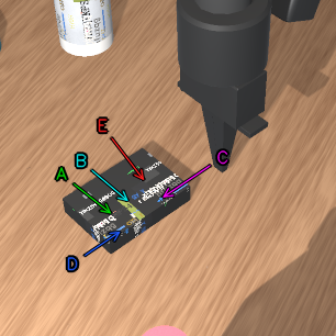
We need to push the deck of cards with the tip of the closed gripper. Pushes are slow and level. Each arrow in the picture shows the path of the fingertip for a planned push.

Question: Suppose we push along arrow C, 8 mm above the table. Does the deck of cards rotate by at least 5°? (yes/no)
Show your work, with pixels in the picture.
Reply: The push goes from [210, 165] to [163, 196].
In the picture, it goes mostly left.
The center of mass is at [127, 199].
The push's line passes below the center of mass.
Pushing left, below the center of mass, turns it clockwise.
Answer: yes
